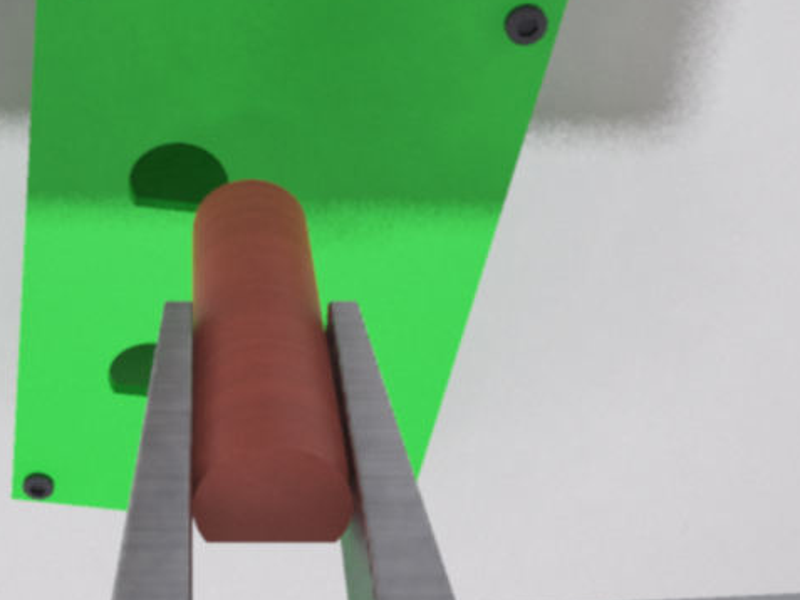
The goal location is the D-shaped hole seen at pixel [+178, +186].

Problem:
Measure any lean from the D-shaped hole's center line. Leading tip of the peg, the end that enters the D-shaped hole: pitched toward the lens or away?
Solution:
Away
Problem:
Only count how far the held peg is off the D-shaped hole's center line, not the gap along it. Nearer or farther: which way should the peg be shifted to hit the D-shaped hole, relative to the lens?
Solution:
Farther
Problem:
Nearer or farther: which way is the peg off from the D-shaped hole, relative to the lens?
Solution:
Nearer
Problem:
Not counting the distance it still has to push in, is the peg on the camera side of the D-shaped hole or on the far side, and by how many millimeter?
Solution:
On the camera side, 10.1 mm.
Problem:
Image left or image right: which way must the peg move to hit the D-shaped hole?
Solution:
Image left
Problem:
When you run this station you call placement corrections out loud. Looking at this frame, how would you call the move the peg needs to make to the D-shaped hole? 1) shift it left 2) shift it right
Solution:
1
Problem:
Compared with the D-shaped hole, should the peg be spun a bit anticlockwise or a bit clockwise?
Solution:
clockwise
